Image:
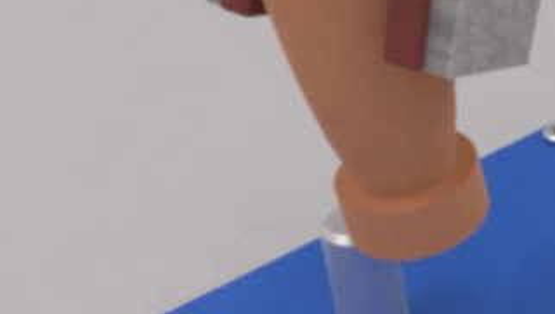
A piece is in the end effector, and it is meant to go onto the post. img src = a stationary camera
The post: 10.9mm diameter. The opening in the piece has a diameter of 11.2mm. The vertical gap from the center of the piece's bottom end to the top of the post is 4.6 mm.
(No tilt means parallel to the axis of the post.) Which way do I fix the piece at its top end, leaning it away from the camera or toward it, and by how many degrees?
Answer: Away from the camera, 2°
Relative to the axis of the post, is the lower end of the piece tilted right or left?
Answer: Right
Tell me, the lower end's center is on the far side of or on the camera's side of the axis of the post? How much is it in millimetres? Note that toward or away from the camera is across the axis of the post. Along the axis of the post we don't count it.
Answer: 9.4 mm to the camera's side
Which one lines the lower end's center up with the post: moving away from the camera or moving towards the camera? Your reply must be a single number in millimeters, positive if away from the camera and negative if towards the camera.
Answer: 9.4
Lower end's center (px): (418, 216)
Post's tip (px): (355, 218)
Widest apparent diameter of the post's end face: 61 px
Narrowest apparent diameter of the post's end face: 33 px
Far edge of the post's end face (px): (353, 202)
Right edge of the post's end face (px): (385, 213)
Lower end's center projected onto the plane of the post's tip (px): (422, 243)
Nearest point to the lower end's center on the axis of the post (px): (350, 192)
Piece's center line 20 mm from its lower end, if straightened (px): (399, 92)
